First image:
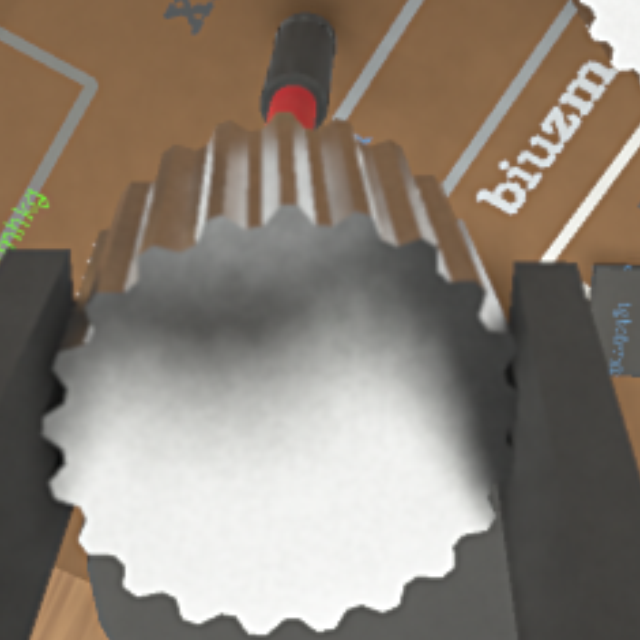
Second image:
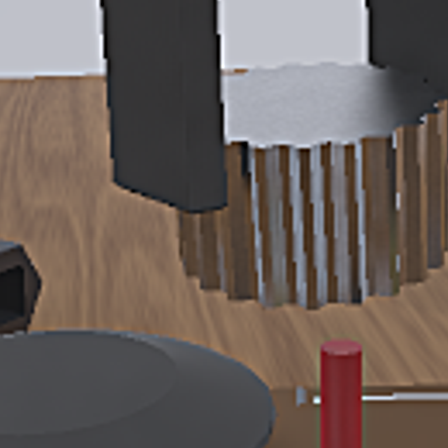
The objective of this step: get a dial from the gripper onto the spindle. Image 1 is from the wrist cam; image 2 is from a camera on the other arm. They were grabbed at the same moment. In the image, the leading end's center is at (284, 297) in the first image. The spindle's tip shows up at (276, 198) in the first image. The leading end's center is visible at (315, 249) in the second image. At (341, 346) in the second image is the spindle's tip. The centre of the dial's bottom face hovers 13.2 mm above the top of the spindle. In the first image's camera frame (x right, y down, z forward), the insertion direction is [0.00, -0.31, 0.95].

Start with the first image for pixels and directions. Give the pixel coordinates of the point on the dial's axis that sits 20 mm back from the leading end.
(290, 424)

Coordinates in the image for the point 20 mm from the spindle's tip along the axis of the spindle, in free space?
(255, 305)

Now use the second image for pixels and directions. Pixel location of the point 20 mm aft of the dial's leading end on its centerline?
(307, 107)

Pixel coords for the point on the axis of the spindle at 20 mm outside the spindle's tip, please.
(341, 203)

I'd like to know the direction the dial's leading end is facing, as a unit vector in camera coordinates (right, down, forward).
[0.05, 0.93, 0.37]

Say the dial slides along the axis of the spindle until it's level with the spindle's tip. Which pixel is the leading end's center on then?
(315, 342)

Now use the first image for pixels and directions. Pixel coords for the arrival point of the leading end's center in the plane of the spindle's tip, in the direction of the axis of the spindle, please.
(295, 229)

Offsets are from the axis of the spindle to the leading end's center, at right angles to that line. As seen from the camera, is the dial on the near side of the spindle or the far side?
far

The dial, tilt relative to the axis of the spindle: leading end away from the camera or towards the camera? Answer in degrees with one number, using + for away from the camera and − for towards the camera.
5

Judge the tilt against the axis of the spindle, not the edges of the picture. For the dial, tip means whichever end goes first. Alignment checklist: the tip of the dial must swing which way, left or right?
right

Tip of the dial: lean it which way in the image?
Right
